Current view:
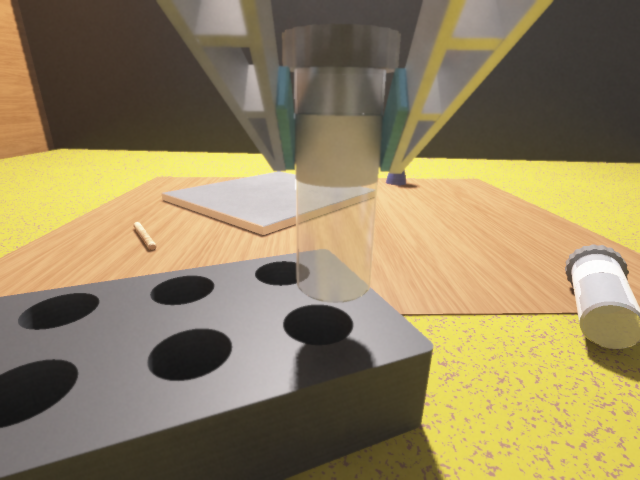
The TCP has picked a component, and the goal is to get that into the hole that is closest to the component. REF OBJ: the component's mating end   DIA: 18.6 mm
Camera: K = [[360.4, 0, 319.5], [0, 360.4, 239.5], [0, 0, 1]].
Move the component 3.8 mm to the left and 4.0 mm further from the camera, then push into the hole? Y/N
Yes. It's already straight, so go ahead.
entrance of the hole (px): (318, 323)
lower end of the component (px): (333, 285)
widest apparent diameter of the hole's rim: 70 px
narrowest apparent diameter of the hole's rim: 41 px
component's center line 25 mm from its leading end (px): (336, 189)
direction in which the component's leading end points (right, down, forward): [-0.01, 0.93, 0.36]
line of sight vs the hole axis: 56°
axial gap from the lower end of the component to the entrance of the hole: 14.1 mm
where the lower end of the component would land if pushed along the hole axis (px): (332, 331)
